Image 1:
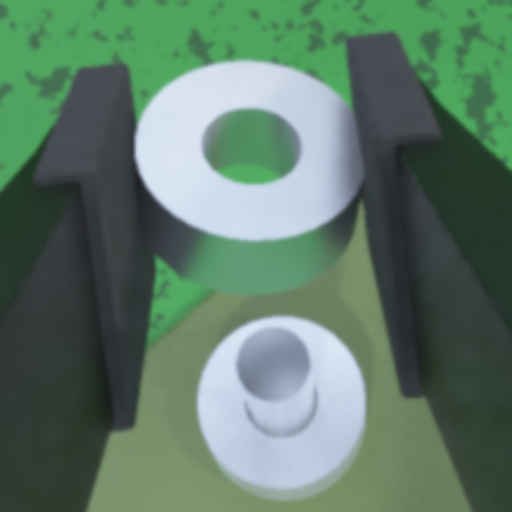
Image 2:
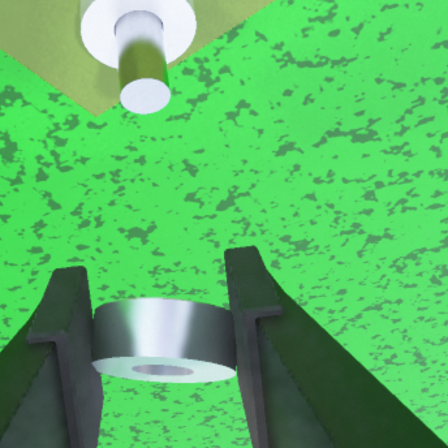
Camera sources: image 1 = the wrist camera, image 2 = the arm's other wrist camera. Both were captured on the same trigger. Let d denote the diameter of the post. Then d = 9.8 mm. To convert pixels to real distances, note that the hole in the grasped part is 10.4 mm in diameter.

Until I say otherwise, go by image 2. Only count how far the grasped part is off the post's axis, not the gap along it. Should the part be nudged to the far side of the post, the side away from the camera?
No

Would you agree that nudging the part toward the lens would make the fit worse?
No

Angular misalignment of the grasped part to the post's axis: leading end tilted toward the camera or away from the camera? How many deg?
toward, 18°

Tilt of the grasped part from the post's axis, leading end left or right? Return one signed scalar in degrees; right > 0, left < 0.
+8

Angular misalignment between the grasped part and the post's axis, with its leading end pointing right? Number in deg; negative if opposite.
+8
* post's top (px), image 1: (273, 363)
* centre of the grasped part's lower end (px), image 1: (246, 202)
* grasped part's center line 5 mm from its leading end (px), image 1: (249, 172)
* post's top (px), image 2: (145, 96)
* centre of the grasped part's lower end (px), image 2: (165, 314)
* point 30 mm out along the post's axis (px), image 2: (157, 221)
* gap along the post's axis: 45.8 mm
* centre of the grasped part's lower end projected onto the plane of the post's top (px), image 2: (146, 113)
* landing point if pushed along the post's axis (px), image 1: (272, 326)

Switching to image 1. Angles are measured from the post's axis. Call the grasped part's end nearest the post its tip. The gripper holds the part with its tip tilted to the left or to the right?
The tip is tilted to the left.

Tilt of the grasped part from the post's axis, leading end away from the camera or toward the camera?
toward
